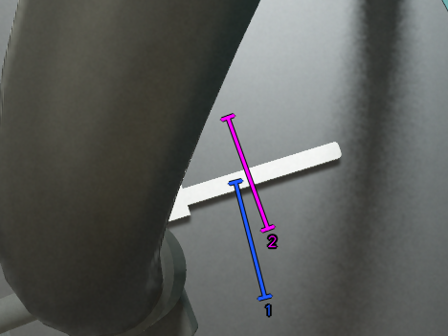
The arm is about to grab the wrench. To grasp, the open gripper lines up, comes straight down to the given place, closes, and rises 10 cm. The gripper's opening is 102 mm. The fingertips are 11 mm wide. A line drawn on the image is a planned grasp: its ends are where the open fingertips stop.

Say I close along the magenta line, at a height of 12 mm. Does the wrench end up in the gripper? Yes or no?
No
